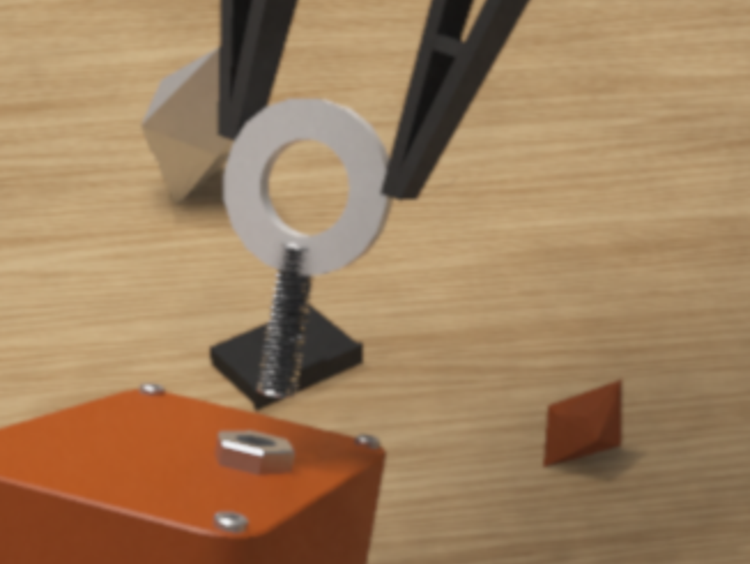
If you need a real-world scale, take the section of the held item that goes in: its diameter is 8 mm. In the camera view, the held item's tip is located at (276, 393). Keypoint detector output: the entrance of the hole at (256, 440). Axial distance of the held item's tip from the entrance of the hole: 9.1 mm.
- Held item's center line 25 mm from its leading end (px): (295, 269)
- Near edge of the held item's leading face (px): (276, 396)
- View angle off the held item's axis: 78 deg
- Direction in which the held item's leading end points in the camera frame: [-0.17, 0.95, 0.26]
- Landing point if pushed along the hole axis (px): (269, 436)
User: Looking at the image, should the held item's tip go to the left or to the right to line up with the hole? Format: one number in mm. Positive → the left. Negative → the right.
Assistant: 2.5
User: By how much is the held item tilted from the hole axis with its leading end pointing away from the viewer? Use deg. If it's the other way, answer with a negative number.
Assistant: 0
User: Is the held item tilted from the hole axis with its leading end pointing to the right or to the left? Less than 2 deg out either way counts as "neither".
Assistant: neither
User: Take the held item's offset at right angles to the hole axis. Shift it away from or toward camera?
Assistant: Toward
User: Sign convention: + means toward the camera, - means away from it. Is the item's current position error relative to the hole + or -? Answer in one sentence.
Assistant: The error is -.
